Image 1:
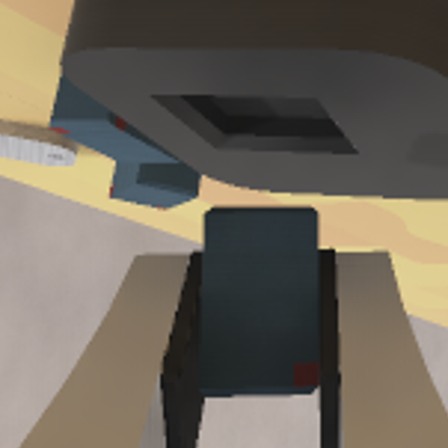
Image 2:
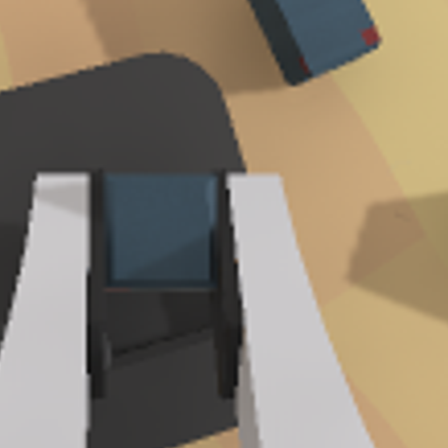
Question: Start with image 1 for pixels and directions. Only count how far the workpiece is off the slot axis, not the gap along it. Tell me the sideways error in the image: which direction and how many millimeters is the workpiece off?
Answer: Right, 2.2 mm
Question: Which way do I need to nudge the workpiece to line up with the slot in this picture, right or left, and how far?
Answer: Left, 2.2 mm
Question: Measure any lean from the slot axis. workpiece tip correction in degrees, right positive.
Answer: 7
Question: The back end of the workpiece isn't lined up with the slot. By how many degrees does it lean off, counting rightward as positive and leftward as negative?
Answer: +7°
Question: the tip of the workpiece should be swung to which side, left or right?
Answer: right
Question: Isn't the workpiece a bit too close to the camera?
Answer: No
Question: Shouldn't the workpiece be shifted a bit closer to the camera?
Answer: Yes
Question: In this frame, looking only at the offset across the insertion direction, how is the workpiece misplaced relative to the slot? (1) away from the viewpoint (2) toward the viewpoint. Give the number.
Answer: 1
